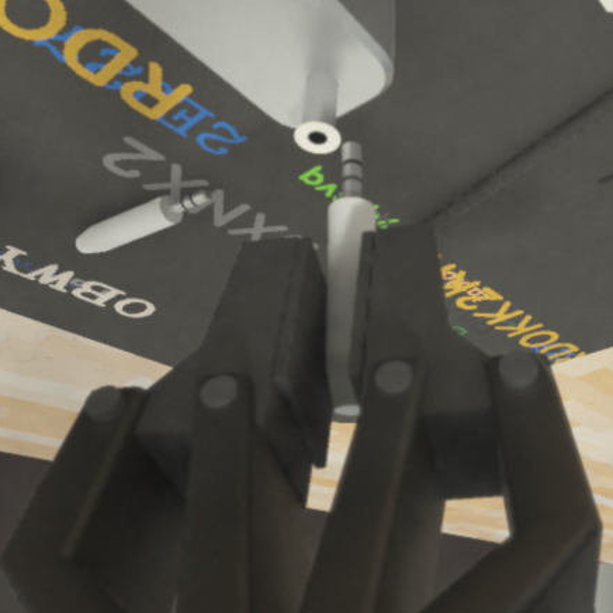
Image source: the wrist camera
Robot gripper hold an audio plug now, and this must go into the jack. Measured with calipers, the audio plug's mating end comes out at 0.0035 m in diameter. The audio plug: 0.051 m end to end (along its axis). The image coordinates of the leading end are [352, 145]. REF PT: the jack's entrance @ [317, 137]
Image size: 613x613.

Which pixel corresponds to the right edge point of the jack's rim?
[327, 139]
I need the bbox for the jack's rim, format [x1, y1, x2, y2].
[307, 130, 327, 144]
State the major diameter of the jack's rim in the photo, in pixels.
21
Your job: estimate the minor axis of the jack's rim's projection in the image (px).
14
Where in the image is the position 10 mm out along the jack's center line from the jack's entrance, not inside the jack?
[314, 181]
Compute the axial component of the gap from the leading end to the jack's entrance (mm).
1
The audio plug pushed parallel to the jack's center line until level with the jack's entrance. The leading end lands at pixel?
[352, 140]
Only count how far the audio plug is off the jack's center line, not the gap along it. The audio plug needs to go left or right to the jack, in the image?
Left
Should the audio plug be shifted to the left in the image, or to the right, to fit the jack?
It should be shifted to the left.
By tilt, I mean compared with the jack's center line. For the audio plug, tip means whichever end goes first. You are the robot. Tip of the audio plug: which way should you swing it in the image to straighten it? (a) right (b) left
a
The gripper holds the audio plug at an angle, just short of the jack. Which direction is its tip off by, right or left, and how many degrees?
Left, 3 degrees
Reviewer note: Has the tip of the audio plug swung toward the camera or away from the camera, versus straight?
The tip has swung 4° toward the camera.
